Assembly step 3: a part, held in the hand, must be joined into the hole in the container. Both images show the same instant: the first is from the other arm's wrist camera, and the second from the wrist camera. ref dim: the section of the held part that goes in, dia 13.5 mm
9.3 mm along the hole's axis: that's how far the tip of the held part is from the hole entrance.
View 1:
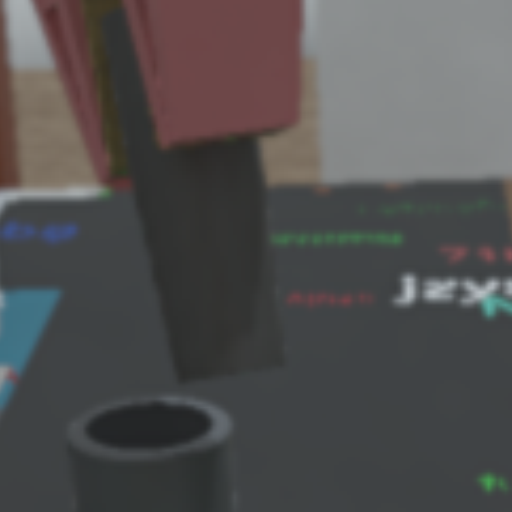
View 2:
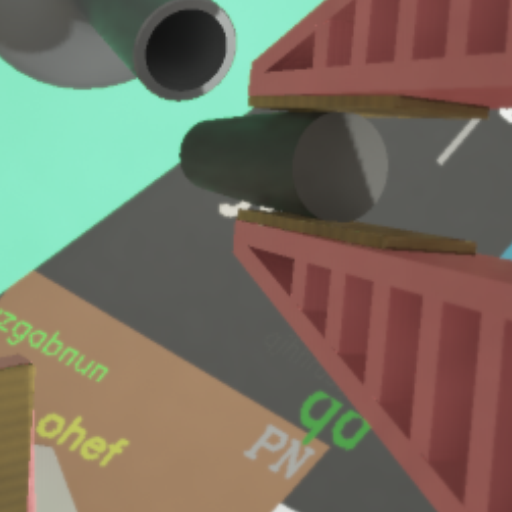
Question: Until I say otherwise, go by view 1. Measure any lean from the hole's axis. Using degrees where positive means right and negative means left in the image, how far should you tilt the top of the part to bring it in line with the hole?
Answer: 6°

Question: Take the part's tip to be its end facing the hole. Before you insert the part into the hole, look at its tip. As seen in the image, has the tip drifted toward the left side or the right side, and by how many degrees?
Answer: The right side, 6 degrees

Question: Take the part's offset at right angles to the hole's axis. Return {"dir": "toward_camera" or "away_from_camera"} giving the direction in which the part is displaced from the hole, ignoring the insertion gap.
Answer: {"dir": "toward_camera"}

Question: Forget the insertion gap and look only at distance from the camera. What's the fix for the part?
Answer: Move it away from the camera.

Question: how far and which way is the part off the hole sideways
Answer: 8.8 mm right

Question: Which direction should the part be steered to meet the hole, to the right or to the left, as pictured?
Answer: It should be steered to the left.

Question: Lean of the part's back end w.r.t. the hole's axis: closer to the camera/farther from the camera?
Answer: Farther

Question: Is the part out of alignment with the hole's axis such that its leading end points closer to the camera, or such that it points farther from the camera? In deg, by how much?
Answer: 21° closer
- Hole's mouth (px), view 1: (149, 425)
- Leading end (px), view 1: (231, 374)
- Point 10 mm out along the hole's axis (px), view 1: (143, 336)
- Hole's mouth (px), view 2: (186, 50)
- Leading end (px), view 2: (211, 154)
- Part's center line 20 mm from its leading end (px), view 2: (273, 160)
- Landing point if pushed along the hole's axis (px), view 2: (190, 131)
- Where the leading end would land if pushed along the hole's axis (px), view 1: (236, 461)

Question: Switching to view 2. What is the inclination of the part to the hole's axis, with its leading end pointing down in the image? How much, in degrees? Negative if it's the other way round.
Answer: 21
